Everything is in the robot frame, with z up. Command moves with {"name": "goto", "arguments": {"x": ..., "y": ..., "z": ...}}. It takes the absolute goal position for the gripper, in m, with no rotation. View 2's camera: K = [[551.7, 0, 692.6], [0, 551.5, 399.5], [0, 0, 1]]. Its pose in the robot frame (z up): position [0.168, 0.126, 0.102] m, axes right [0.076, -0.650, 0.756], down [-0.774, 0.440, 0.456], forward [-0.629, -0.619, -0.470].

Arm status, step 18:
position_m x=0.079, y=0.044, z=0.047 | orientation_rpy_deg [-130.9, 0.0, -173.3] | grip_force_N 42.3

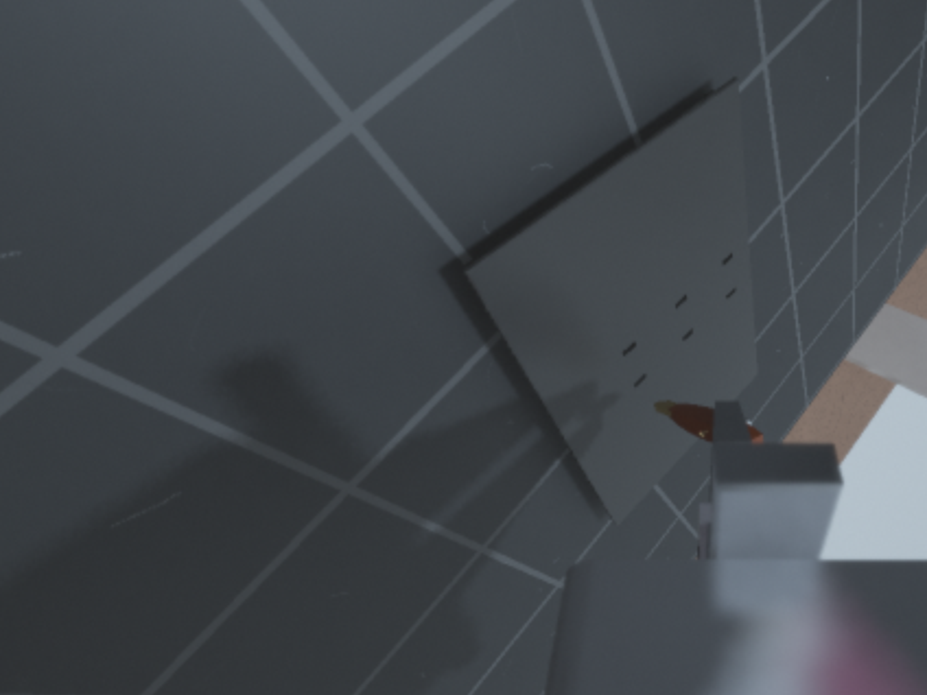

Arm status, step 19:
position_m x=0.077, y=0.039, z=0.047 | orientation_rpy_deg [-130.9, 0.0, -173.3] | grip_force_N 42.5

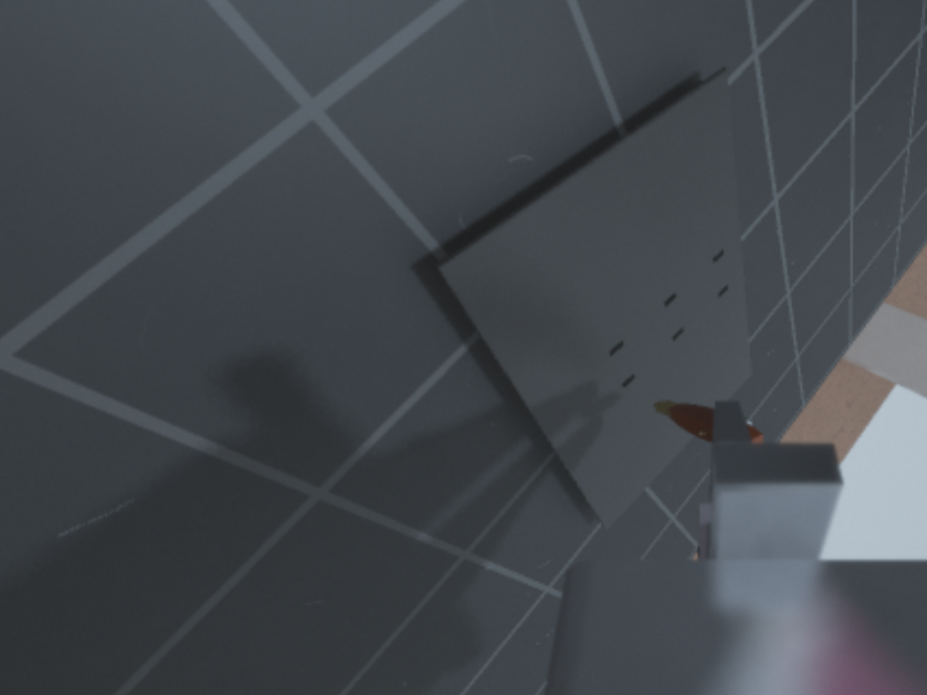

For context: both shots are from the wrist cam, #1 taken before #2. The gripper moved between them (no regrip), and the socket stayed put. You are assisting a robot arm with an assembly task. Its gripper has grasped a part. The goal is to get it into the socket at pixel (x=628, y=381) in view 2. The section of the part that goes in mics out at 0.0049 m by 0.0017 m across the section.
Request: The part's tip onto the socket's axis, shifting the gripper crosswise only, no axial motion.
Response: {"name": "goto", "arguments": {"x": 0.077, "y": 0.037, "z": 0.047}}
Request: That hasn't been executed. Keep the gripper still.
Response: {"name": "goto", "arguments": {"x": 0.077, "y": 0.039, "z": 0.047}}
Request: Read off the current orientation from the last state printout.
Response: [-130.9, 0.0, -173.3]
